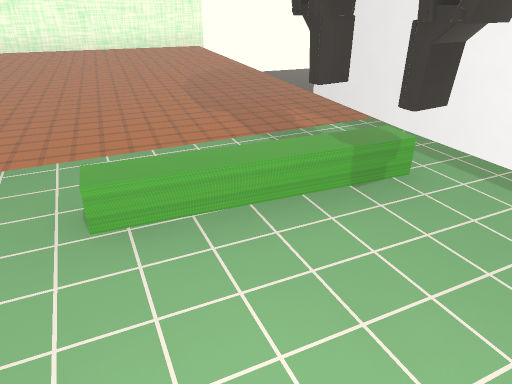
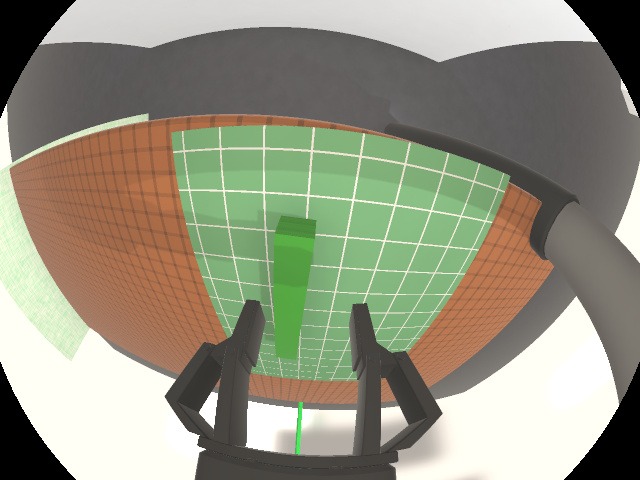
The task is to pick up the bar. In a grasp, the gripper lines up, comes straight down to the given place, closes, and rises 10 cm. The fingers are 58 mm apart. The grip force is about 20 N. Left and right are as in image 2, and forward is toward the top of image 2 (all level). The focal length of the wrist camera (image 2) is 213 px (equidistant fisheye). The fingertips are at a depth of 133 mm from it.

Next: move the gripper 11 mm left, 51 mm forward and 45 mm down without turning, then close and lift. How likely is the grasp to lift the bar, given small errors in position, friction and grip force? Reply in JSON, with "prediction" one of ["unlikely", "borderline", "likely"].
{"prediction": "borderline"}
